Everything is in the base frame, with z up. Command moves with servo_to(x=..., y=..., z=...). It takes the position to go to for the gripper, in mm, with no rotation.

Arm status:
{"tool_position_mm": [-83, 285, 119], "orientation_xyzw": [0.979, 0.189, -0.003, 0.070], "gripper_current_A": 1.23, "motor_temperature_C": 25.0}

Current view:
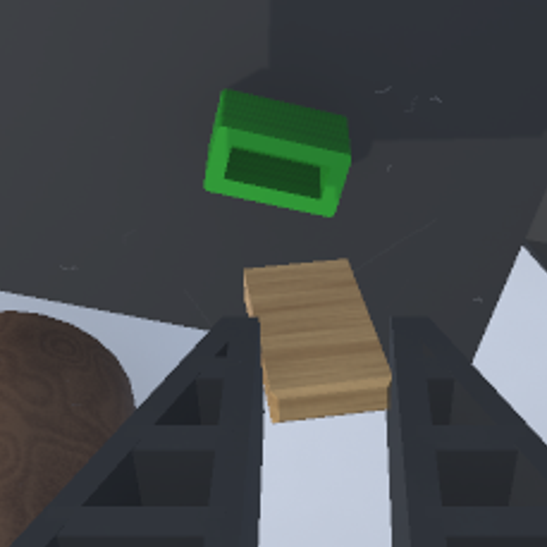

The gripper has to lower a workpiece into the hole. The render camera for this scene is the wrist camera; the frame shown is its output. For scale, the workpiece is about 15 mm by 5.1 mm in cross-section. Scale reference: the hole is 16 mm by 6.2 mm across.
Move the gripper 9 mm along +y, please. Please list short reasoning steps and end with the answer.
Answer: Now at [-83, 285, 119]
Move by [0, 9, 0]
x: -83 + 0 = -83
y: 285 + 9 = 294
z: 119 + 0 = 119
Final answer: servo_to(x=-83, y=294, z=119)
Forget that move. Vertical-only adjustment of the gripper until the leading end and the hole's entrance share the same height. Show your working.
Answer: Now at [-83, 285, 119]
Move by [0, 0, -21]
x: -83 + 0 = -83
y: 285 + 0 = 285
z: 119 - 21 = 98
Final answer: servo_to(x=-83, y=285, z=98)
